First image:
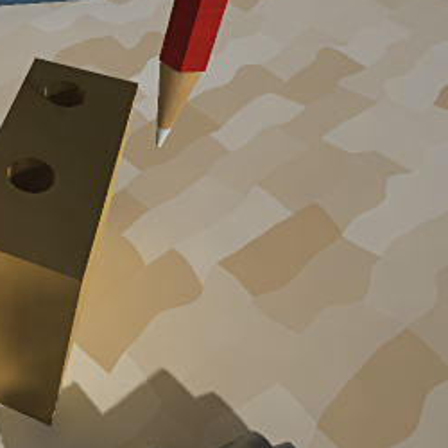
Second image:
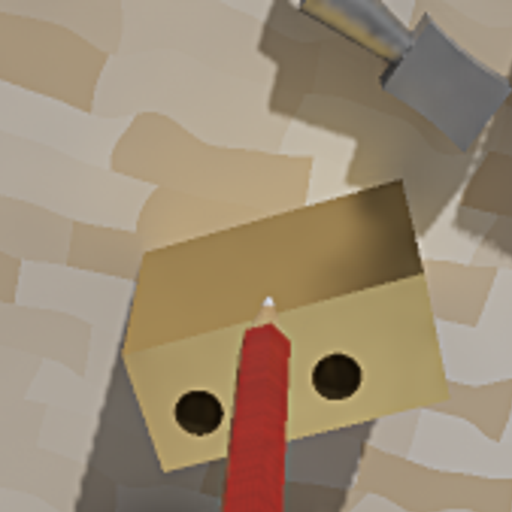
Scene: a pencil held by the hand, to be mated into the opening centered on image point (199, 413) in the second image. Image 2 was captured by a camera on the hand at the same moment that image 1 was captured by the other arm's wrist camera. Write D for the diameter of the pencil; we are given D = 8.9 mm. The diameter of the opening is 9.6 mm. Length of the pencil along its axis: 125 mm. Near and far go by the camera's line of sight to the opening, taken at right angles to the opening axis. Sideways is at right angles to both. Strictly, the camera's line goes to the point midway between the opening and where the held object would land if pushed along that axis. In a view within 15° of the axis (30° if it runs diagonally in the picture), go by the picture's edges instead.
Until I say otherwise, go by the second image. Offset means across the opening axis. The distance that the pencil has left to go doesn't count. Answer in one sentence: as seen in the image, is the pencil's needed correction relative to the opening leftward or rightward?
Its needed correction is leftward.

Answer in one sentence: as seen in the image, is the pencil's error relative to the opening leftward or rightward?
Its error is rightward.

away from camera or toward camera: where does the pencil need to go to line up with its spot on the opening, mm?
away from camera, 27.4 mm

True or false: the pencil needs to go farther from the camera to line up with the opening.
True

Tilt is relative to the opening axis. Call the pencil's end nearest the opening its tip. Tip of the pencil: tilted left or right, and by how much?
Right by 2°
